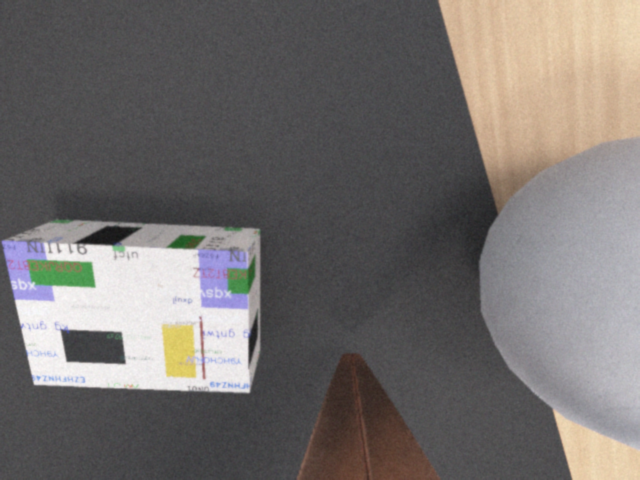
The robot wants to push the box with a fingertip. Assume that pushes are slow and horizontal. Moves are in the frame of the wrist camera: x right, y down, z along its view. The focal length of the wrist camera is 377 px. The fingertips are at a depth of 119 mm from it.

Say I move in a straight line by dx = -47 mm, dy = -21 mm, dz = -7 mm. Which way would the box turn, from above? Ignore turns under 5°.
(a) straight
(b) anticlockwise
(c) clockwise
b

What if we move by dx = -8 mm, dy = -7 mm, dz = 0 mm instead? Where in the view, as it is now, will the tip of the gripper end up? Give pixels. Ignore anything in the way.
(324, 338)

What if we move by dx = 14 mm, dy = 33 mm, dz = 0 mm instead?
(395, 463)

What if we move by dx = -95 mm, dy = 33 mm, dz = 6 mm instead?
(63, 453)
